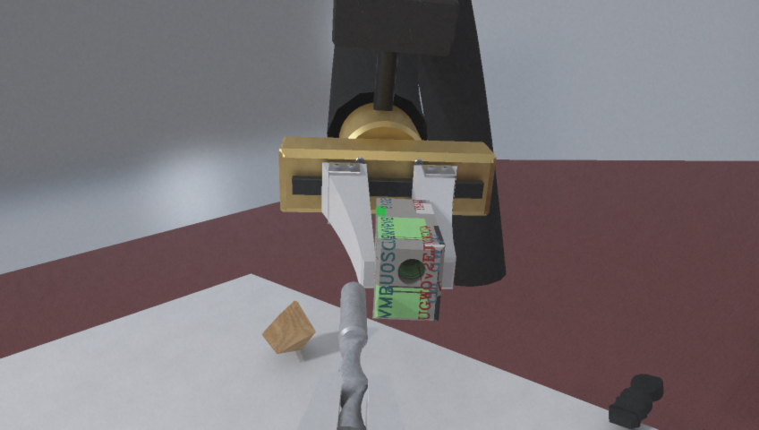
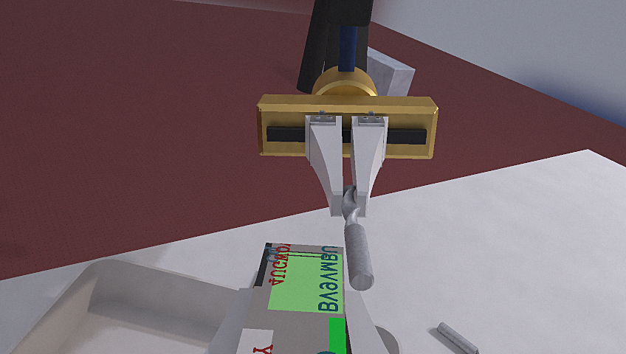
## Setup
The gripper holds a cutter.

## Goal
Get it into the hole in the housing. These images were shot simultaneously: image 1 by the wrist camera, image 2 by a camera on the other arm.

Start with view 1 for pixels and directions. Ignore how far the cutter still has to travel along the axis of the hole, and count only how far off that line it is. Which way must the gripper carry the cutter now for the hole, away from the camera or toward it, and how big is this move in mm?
Toward the camera, 5.7 mm.

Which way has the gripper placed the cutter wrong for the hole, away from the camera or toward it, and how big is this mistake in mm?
Away from the camera, 5.7 mm.
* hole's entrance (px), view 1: (411, 272)
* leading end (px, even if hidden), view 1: (353, 292)
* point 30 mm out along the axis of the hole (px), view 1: (417, 308)
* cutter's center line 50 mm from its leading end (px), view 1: (353, 367)
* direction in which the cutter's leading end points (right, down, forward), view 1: [-0.05, -0.29, 0.95]
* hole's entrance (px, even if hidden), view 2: (301, 268)
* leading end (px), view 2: (362, 282)
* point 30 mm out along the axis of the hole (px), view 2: (306, 225)
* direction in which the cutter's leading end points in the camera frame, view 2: [-0.01, 0.41, -0.91]
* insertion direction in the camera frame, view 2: [-0.05, 0.41, -0.91]
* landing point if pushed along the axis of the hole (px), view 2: (362, 289)
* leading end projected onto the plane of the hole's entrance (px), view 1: (353, 287)

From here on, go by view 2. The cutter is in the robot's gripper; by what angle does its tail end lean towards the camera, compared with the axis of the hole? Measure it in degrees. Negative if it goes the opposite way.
0
